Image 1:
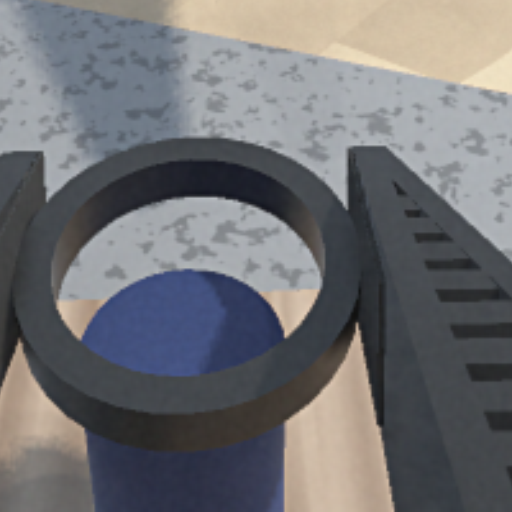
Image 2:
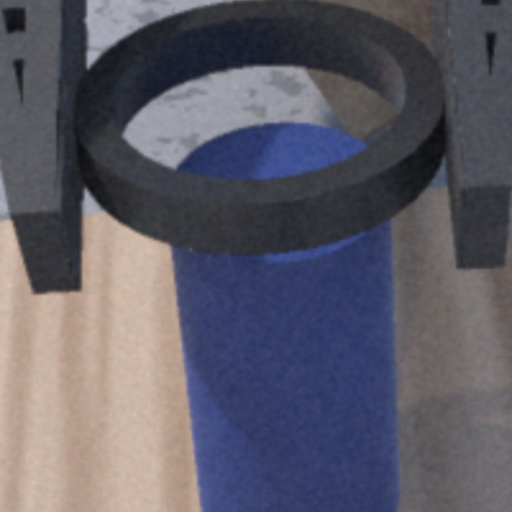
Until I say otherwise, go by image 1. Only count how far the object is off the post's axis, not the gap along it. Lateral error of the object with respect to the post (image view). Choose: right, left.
Right

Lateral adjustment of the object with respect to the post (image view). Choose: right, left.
Left

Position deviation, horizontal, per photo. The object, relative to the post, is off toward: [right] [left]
Right

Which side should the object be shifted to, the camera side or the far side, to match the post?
The camera side, 1.3 mm.

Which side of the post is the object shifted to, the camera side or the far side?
The far side, 1.3 mm.

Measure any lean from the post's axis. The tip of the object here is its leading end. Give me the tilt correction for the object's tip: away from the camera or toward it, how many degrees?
Toward the camera, 2°

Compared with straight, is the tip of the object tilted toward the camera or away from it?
The tip is tilted 2° away from the camera.

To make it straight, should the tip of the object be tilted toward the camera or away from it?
The tip should be tilted 2° toward the camera.
